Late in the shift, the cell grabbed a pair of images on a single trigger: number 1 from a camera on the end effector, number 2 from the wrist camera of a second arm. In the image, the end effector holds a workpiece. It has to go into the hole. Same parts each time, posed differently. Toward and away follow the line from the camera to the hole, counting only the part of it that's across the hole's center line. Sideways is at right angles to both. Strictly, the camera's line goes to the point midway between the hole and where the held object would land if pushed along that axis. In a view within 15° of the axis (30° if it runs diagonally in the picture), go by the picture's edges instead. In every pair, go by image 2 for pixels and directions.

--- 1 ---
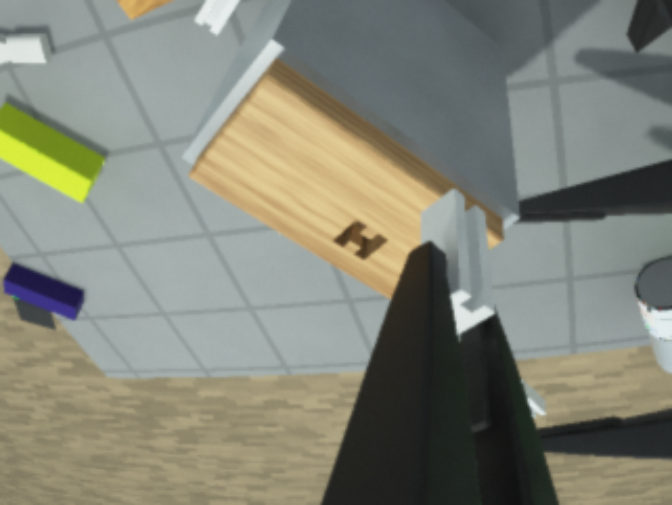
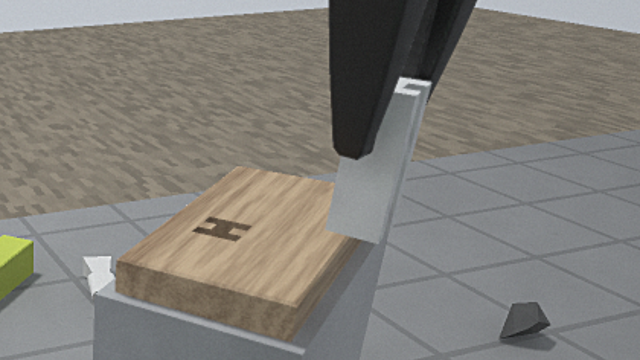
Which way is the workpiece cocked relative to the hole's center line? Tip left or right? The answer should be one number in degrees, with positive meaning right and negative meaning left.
-1.1
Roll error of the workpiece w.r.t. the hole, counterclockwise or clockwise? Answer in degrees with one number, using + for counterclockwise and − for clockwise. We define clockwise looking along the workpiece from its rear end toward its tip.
-4.2
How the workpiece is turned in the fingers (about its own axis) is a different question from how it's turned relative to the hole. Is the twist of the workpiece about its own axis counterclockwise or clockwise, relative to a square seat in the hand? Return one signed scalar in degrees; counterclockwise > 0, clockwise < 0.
8.2

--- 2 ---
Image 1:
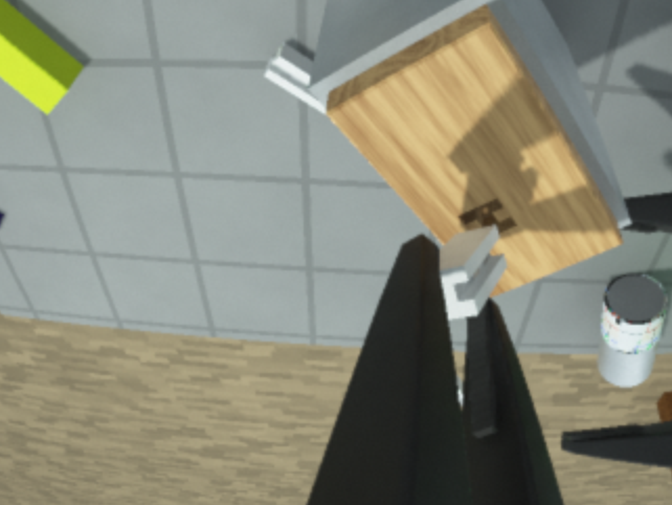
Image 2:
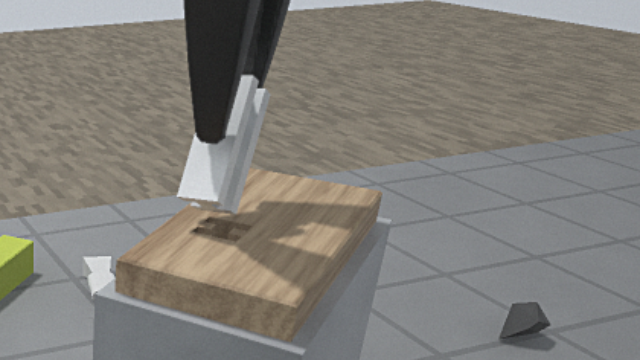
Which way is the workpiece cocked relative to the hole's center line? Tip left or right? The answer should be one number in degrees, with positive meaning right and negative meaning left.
-9.1
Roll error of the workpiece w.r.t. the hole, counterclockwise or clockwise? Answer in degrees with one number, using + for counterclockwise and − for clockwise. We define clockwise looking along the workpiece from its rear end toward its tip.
-10.0
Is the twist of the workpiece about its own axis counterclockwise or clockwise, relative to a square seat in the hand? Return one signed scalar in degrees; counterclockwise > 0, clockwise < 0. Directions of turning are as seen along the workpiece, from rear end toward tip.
-14.6

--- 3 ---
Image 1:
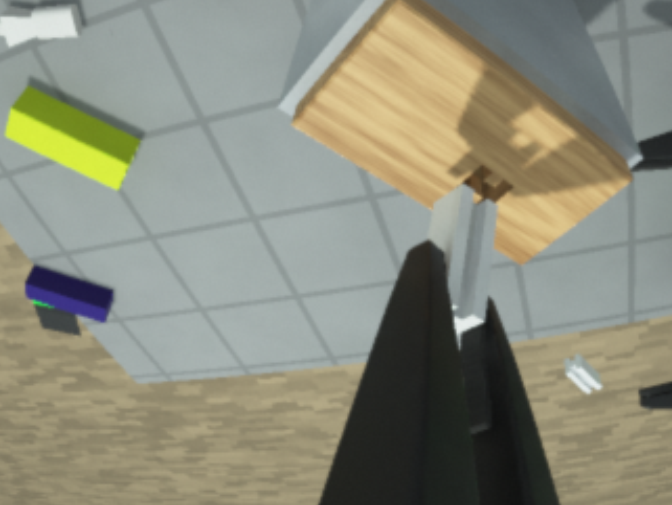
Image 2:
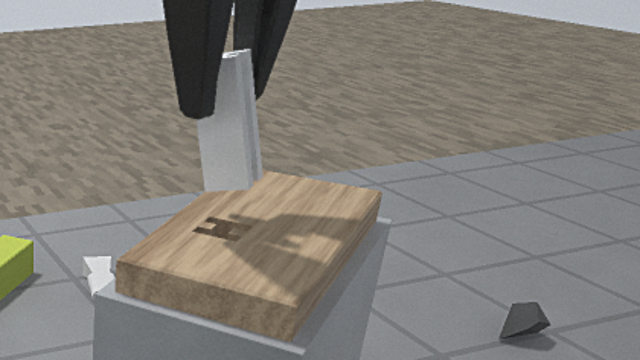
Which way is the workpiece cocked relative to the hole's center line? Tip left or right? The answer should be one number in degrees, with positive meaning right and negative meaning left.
12.7
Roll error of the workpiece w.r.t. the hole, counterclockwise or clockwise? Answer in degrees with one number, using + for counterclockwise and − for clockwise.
1.8
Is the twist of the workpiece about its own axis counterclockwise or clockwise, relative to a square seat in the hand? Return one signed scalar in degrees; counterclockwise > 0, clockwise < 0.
15.4

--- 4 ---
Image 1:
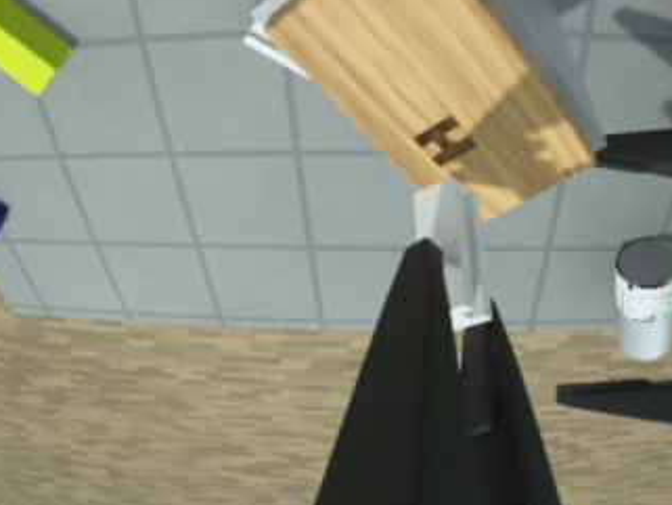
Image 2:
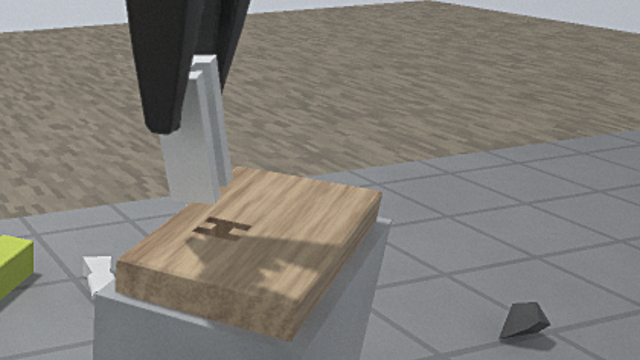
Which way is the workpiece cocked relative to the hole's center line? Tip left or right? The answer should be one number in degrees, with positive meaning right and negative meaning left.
12.4
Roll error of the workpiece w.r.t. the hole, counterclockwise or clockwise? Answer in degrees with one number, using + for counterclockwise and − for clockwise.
0.0
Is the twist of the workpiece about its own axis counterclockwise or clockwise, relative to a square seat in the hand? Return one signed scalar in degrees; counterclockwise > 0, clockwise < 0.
-1.1

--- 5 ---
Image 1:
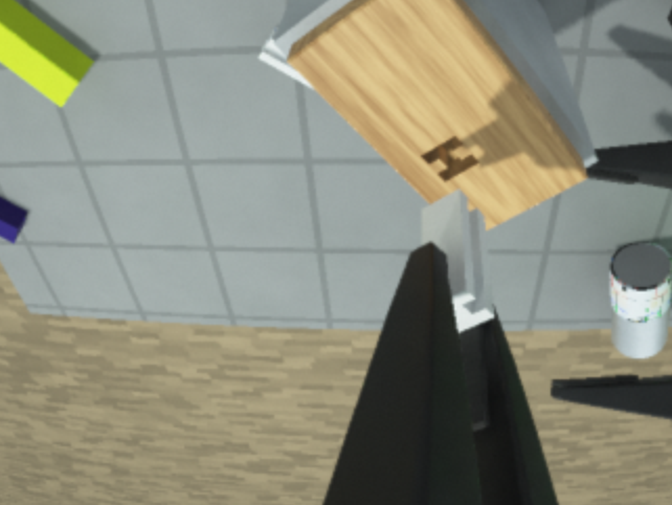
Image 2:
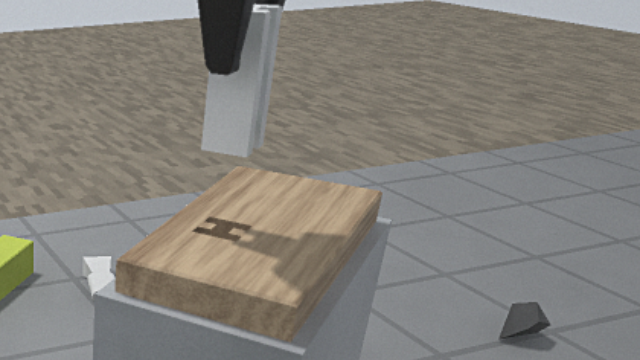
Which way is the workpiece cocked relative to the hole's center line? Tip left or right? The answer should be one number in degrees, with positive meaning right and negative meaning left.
0.0
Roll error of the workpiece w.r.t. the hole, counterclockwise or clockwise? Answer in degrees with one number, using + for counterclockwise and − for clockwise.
0.0
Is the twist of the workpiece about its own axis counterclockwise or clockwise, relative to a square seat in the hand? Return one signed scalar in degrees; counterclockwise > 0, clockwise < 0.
0.0
